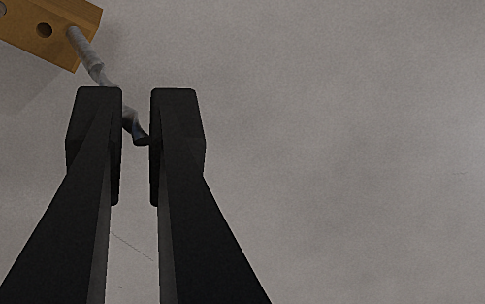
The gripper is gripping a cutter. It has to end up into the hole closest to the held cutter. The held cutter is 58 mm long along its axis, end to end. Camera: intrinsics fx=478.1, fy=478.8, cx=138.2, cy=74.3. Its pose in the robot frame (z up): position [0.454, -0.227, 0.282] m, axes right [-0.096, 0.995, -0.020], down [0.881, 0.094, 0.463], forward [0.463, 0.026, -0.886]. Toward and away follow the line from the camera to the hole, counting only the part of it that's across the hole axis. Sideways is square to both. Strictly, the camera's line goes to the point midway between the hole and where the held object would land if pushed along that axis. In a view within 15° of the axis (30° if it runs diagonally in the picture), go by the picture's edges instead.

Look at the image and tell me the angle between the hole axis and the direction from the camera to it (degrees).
25°
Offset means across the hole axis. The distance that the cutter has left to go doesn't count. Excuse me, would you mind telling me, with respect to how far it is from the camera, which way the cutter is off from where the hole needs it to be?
Too near the camera
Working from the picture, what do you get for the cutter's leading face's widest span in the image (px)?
13 px
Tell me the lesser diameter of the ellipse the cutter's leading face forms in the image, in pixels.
11 px
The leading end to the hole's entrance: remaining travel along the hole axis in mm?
4 mm
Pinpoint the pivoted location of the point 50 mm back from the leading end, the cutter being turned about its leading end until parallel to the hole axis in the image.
(36, 130)
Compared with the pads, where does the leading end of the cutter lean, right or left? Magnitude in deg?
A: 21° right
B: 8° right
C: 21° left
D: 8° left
C
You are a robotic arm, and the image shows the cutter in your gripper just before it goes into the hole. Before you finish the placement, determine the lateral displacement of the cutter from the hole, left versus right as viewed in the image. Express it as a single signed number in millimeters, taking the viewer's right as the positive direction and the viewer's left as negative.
+8 mm
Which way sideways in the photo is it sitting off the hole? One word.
right
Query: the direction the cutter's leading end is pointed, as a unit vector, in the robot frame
[0.05, -0.36, -0.93]
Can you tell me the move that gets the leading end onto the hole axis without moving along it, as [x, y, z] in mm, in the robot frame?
[1.8, -9.1, 0.0]
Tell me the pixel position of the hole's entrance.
(44, 30)
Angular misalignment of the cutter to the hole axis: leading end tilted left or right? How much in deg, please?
left, 19°
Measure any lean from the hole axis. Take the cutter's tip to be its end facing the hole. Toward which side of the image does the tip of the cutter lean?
Left
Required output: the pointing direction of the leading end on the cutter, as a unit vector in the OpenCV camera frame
[-0.35, -0.42, 0.84]
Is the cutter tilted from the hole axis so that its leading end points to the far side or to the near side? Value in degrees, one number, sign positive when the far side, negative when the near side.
11
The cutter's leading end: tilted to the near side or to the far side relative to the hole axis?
far side
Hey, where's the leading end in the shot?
(72, 32)
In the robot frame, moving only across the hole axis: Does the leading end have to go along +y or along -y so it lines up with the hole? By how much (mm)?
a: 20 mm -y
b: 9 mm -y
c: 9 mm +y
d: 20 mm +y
b
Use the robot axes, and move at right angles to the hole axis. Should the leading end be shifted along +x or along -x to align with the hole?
+x
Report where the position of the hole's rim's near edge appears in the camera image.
(47, 23)
